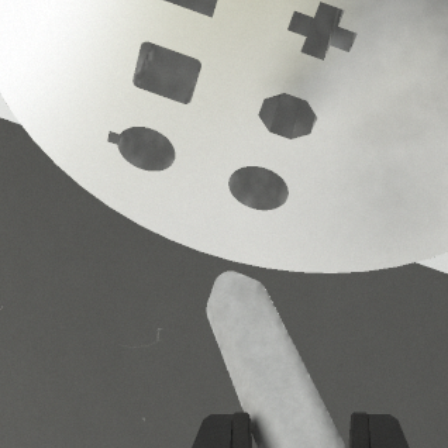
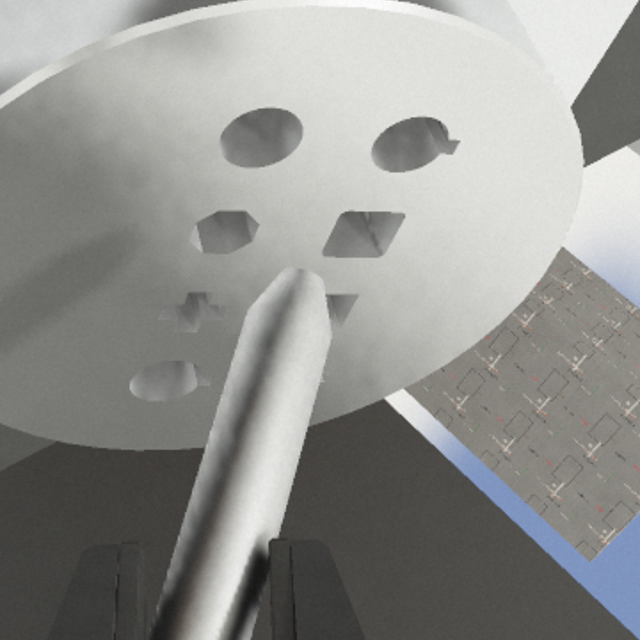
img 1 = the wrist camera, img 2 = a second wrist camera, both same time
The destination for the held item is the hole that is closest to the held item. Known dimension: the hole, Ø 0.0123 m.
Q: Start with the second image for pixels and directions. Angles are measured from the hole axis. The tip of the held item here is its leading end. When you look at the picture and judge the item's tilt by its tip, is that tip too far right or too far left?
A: The tip is too far right.
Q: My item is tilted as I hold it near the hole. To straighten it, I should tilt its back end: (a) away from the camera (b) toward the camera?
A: b
